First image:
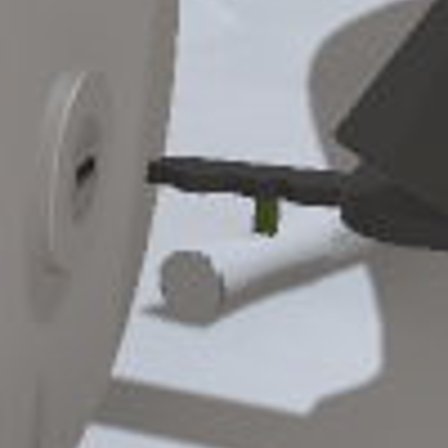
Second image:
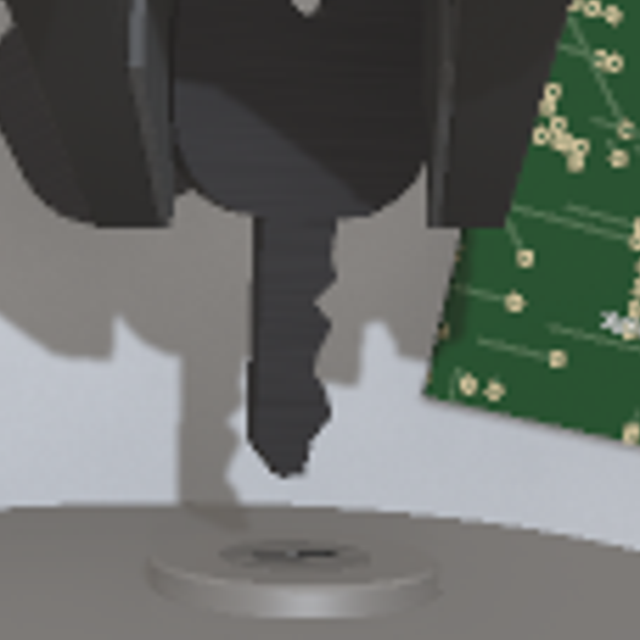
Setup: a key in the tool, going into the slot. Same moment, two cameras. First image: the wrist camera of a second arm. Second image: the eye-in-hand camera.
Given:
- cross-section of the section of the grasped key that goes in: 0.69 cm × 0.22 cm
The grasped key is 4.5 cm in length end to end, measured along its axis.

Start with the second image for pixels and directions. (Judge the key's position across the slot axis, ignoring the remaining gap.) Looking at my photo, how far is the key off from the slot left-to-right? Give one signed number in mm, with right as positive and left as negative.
-1 mm
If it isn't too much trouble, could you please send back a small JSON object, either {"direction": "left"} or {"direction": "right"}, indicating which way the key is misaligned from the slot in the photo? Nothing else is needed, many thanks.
{"direction": "left"}
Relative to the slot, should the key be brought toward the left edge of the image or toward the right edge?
It should be brought toward the right edge.
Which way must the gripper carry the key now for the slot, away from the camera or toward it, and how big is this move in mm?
Away from the camera, 1 mm.
